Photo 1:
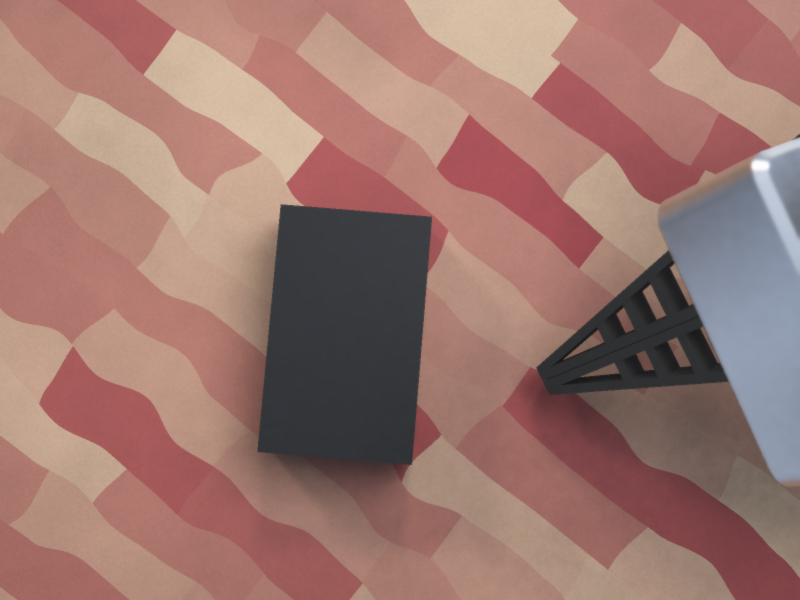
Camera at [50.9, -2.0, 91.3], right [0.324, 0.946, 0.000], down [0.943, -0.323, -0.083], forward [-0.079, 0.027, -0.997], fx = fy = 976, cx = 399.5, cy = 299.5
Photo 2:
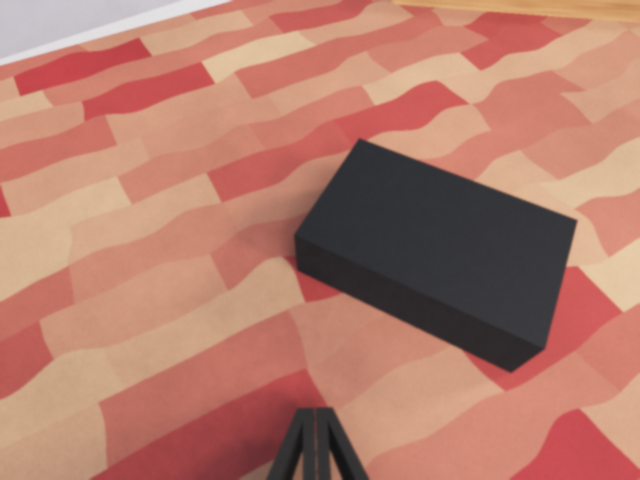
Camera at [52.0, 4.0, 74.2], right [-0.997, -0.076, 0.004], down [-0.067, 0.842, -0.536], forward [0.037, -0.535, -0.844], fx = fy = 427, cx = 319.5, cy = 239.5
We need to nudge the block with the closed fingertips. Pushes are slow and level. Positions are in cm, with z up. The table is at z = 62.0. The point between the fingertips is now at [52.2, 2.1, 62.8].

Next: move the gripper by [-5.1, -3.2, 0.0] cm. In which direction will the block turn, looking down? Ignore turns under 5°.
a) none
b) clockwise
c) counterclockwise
c
